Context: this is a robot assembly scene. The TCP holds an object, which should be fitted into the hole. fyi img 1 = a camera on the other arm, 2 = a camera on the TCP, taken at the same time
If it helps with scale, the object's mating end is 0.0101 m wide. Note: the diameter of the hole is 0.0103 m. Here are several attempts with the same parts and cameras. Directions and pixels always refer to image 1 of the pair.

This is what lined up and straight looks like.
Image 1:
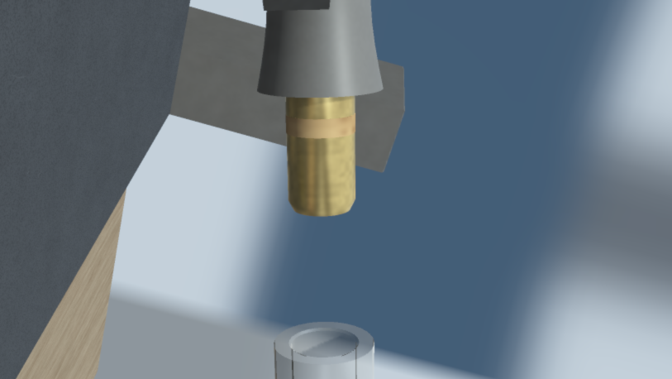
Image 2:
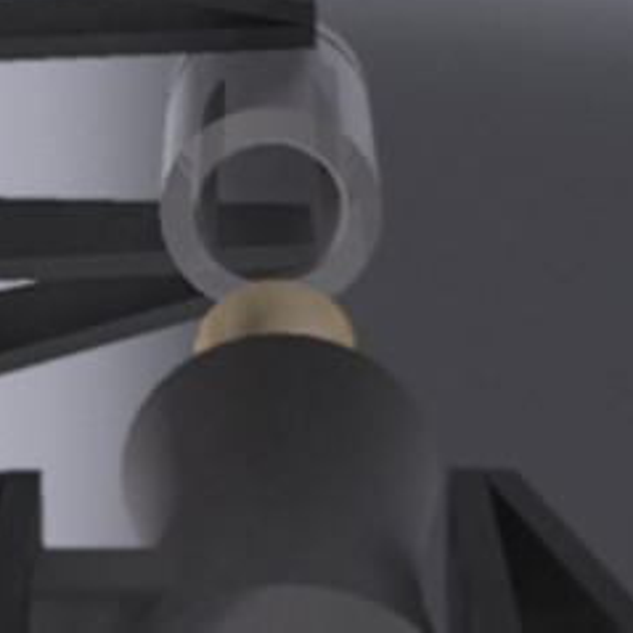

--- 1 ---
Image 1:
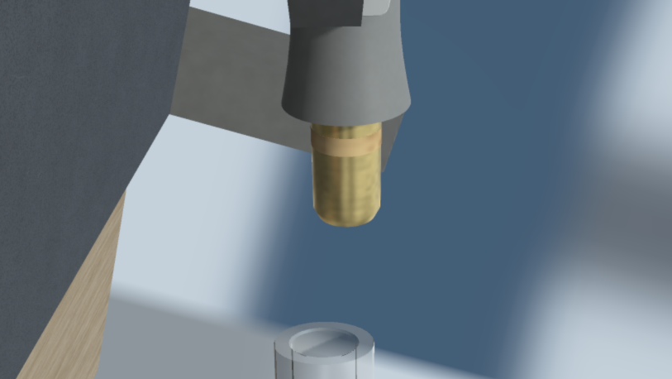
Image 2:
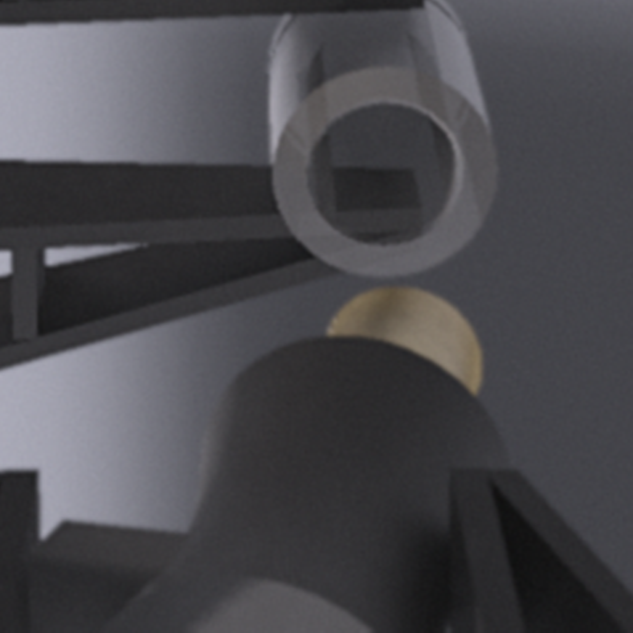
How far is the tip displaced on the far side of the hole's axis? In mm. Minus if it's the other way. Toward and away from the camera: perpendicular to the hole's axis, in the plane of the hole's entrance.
0
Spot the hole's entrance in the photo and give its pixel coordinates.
[323, 341]
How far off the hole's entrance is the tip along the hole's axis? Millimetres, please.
21 mm
